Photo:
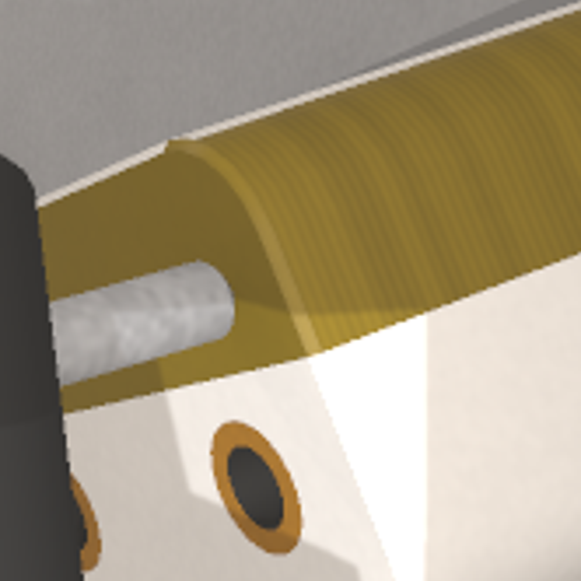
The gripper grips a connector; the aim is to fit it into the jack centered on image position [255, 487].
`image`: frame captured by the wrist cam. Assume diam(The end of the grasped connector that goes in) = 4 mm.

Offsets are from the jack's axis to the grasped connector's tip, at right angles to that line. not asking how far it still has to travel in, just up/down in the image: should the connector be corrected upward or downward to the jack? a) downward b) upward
a
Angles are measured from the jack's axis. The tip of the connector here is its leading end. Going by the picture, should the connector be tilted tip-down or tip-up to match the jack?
tip-up
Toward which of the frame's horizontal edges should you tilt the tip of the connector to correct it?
Toward the top edge
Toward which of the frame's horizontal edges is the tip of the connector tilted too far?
Toward the bottom edge
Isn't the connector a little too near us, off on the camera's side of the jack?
Yes
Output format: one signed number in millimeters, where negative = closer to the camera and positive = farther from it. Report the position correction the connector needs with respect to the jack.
4
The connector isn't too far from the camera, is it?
No, it isn't.
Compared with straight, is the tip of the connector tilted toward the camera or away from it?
The tip is tilted 6.5° away from the camera.
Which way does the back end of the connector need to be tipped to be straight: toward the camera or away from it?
The back end needs to be tipped away from the camera.
